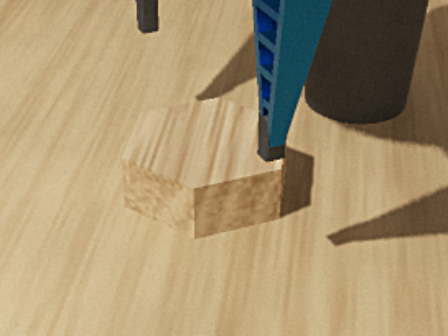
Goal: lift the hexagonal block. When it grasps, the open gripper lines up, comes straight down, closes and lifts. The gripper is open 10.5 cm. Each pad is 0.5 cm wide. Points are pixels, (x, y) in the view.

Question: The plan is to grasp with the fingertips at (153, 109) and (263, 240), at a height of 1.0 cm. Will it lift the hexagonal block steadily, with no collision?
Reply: Yes.
